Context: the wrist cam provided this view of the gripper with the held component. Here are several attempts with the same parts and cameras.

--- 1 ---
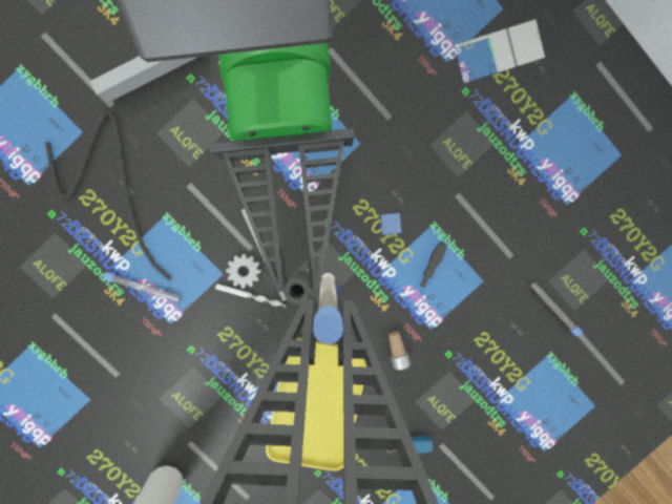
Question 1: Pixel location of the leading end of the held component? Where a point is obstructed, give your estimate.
(327, 279)
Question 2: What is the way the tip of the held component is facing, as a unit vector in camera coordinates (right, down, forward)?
[-0.01, -0.10, 1.00]
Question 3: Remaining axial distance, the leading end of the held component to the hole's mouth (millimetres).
Can't tell exactly when looking along the axis: probably 0 to 20 mm. A side view would settle it.

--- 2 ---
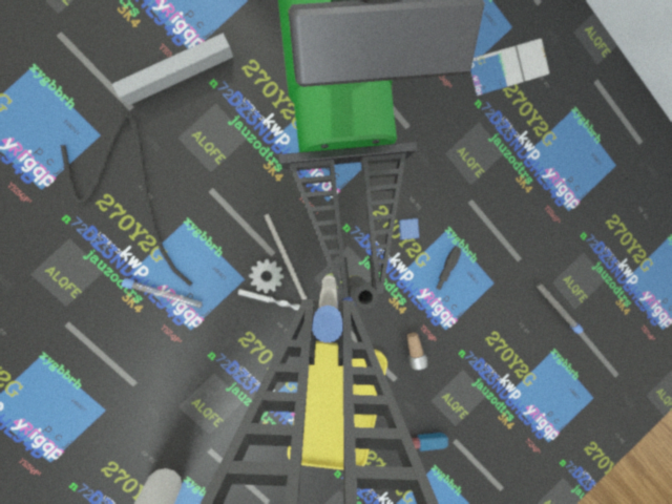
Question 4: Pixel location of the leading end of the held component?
(329, 281)
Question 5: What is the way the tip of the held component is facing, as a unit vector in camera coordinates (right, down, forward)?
[0.00, -0.08, 1.00]
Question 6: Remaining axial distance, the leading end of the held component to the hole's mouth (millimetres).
Can't tell exactly from this far: probably 5 to 29 mm. A closer look would help.

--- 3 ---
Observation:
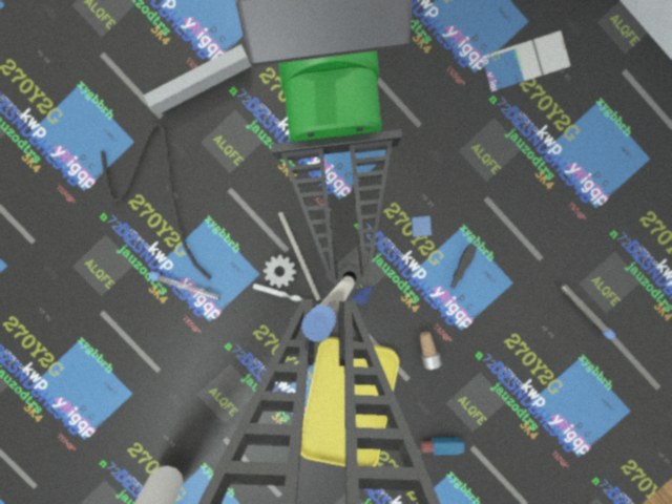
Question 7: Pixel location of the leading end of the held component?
(347, 282)
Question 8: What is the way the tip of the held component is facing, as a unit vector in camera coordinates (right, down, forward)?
[0.16, -0.07, 0.98]
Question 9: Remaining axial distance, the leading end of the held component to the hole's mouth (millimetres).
Can't tell exactly when looking along the axis: probably 16 to 41 mm. A side view would settle it.

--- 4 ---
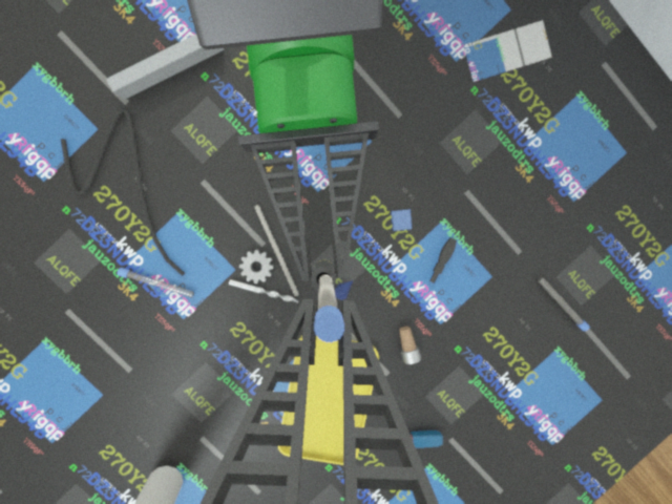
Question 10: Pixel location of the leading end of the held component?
(325, 281)
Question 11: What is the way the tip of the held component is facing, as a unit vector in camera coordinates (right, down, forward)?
[-0.02, -0.08, 1.00]
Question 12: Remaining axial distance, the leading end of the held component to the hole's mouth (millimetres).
Can't tell exactly when looking along the axis: probably 4 to 27 mm. A side view would settle it.
